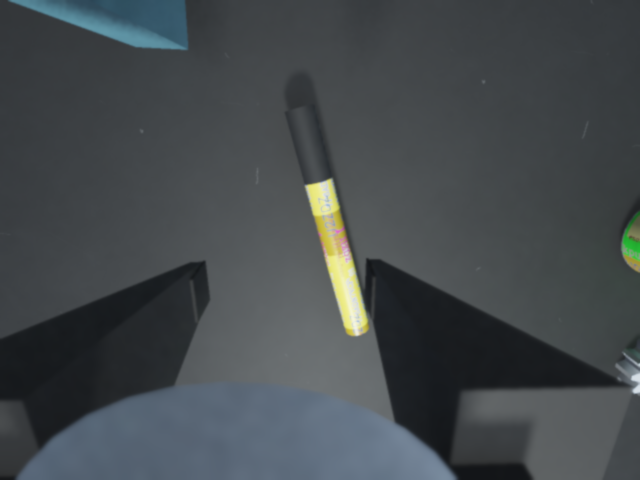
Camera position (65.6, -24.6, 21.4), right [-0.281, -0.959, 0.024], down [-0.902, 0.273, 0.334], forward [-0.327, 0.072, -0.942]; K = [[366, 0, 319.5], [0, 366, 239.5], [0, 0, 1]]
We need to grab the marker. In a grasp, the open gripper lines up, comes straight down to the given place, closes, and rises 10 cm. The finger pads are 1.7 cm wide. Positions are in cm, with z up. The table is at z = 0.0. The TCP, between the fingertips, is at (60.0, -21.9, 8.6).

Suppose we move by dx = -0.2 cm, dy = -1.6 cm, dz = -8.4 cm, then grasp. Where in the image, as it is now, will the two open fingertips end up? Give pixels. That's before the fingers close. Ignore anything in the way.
(272, 214) and (372, 213)

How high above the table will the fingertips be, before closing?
0.3 cm

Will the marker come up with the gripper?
Yes
